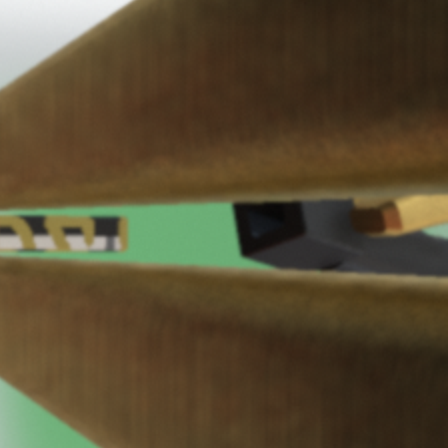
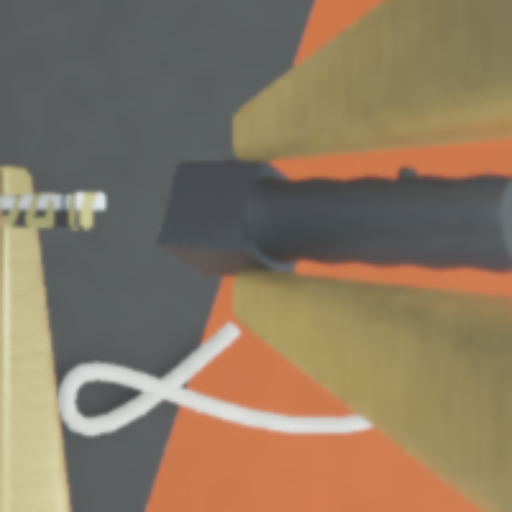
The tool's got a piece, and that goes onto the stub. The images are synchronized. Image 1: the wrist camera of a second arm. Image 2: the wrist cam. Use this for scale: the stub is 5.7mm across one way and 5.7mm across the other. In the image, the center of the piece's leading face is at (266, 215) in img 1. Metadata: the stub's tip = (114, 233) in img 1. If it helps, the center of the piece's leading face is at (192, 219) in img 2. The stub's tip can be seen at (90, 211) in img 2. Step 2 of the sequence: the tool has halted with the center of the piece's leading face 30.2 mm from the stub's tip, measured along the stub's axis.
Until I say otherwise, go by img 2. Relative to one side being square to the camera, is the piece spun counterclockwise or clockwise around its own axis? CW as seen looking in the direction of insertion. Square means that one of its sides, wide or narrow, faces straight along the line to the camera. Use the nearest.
clockwise
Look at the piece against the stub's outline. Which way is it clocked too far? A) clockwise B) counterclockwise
A
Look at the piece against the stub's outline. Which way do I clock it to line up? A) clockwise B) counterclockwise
B
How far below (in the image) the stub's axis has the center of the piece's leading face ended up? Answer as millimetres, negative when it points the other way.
1.1
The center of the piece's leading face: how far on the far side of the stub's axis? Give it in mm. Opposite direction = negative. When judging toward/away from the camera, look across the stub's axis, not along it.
-3.4
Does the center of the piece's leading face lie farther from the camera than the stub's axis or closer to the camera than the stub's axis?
closer
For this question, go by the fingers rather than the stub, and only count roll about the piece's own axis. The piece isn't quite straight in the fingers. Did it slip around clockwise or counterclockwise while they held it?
It slipped around clockwise, 22 degrees.
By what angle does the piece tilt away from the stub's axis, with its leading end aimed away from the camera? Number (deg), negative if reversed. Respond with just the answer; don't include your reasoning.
-14
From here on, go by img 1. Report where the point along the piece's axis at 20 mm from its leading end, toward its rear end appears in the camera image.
(352, 244)
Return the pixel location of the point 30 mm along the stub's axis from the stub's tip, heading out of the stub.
(259, 235)
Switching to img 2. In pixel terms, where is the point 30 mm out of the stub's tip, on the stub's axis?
(212, 211)
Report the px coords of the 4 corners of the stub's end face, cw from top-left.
(74, 192), (105, 193), (105, 229), (74, 229)
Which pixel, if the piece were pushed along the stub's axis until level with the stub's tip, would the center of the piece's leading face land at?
(71, 217)
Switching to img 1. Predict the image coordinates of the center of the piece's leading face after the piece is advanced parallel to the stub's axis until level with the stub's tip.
(119, 213)
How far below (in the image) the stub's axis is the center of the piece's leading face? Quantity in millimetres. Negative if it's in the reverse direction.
-3.4
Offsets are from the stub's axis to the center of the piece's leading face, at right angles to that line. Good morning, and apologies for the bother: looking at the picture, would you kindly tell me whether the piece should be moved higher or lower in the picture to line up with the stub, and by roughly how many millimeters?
Lower, by 3.4 mm
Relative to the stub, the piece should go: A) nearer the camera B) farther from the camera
B
